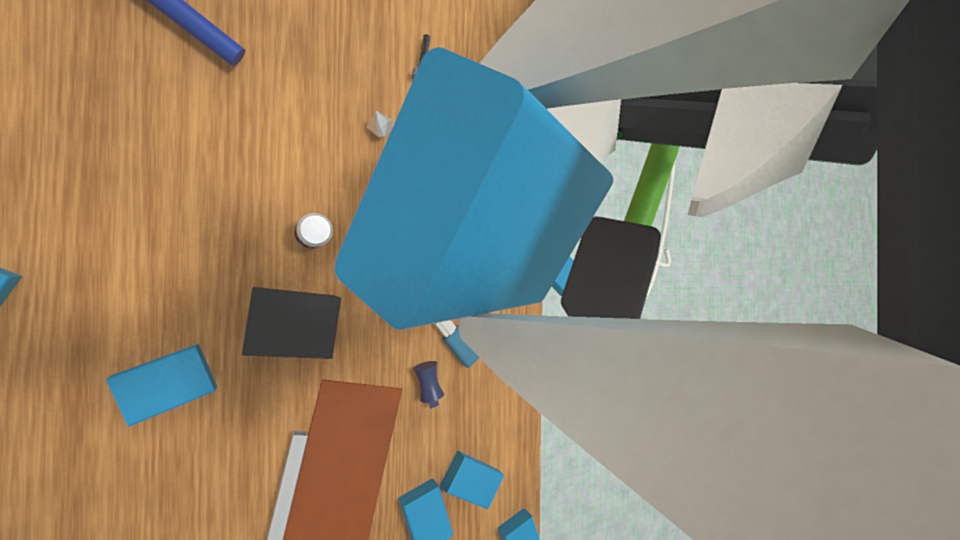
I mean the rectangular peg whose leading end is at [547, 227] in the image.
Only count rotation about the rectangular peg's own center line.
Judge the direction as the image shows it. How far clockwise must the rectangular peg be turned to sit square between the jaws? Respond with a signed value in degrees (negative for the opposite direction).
-32
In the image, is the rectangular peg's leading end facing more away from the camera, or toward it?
Away
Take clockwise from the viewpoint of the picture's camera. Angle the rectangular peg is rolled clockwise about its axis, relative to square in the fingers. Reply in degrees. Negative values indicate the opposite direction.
32
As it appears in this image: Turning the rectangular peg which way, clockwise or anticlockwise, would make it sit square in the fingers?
Anticlockwise
